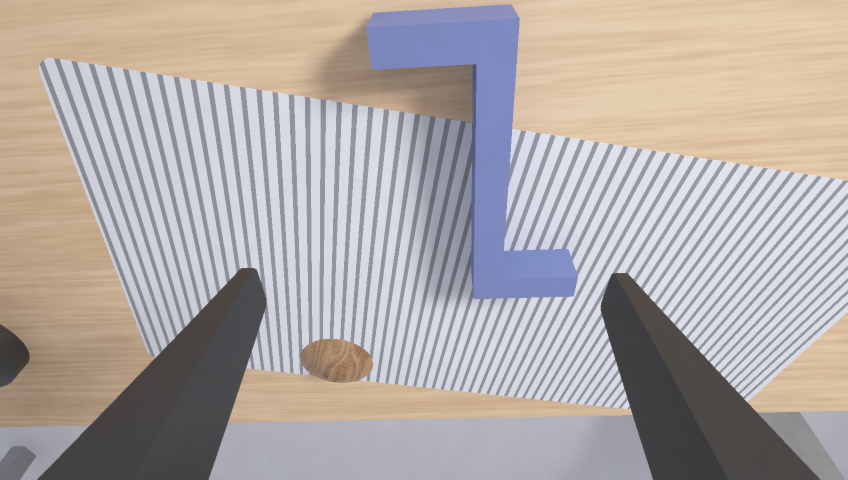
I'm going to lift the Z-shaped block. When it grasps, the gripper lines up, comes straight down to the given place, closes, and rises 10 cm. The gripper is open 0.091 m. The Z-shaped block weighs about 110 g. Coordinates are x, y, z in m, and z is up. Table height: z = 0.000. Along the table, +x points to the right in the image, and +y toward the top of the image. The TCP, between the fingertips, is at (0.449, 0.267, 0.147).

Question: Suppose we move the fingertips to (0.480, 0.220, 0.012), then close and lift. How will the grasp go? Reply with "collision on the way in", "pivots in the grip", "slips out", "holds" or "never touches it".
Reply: holds

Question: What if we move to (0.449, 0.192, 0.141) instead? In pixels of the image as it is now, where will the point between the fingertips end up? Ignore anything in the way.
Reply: (430, 413)

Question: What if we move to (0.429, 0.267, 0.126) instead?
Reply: (366, 236)
